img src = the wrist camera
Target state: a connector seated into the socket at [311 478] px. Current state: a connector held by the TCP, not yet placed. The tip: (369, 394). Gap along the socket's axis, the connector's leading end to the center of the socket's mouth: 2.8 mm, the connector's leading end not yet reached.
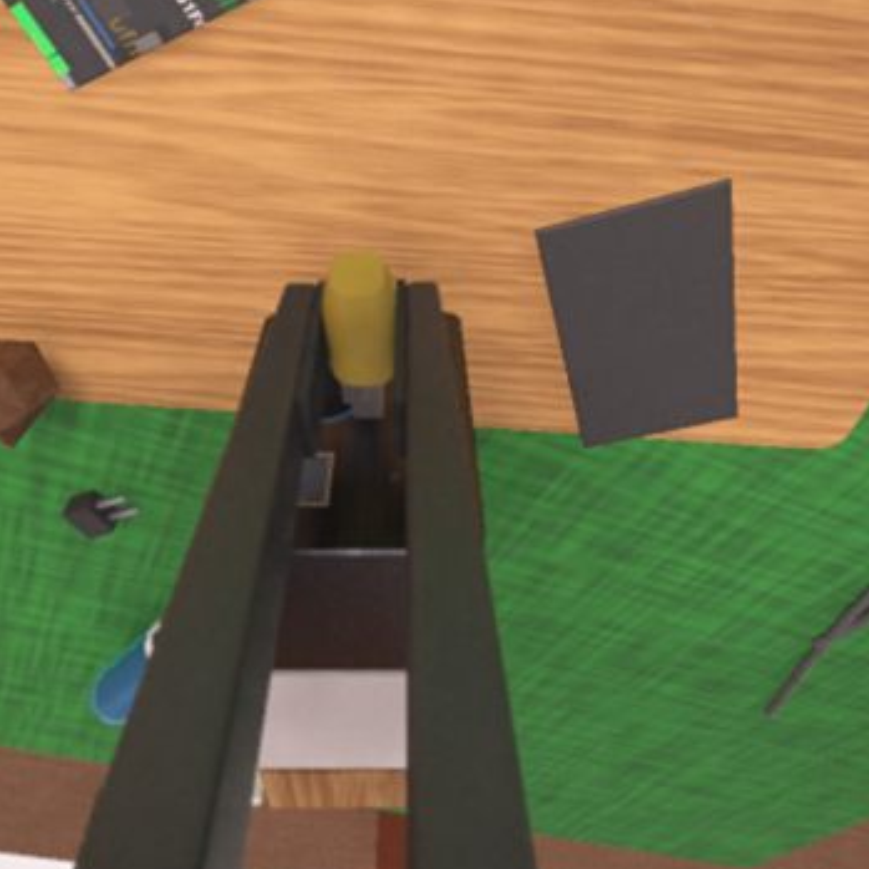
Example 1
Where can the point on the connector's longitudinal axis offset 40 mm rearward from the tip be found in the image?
(357, 276)
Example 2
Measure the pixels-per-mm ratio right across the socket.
5.0
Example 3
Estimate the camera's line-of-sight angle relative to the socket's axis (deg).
40°
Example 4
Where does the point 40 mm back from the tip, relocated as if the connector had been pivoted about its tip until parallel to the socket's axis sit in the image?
(361, 240)
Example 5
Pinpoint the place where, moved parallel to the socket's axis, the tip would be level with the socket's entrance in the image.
(369, 403)
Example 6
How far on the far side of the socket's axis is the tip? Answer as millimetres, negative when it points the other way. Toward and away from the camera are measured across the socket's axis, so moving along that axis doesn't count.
19.2
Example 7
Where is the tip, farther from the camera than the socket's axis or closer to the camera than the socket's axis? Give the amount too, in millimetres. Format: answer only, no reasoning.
farther, 19.2 mm
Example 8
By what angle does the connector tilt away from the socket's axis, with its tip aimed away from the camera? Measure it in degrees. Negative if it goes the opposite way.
15
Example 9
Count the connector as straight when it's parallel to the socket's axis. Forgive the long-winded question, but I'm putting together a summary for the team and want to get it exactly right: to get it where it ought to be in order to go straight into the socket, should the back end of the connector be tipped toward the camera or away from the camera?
Away
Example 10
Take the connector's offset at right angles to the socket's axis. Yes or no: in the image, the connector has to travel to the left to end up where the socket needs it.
Yes
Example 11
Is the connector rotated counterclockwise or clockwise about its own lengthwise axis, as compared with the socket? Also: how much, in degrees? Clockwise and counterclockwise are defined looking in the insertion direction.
0°
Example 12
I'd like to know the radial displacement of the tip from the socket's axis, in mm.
23.7 mm
